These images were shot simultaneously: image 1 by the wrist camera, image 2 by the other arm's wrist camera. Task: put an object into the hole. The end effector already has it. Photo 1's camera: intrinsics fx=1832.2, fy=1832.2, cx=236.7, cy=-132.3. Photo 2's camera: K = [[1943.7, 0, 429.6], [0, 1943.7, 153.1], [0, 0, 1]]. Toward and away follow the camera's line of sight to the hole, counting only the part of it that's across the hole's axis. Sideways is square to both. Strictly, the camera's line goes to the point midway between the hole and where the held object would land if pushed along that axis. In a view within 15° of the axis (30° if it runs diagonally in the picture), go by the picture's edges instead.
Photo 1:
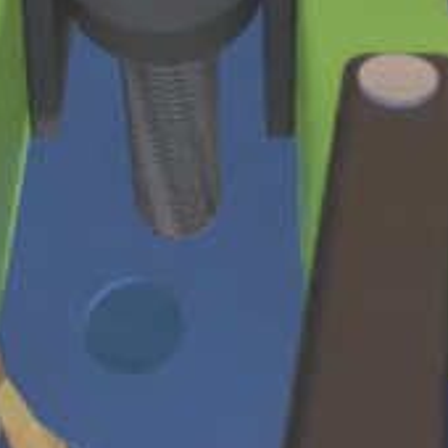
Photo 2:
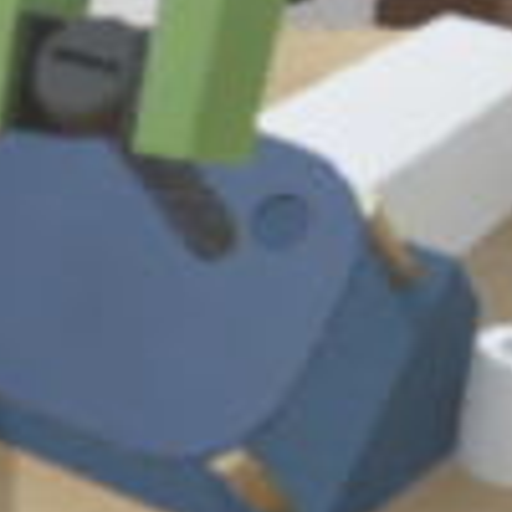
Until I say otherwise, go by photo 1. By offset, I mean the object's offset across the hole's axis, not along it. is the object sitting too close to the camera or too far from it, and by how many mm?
too far from the camera, 7 mm
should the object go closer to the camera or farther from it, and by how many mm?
closer to the camera, 7 mm
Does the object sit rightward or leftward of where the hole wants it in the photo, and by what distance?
Rightward, 6 mm
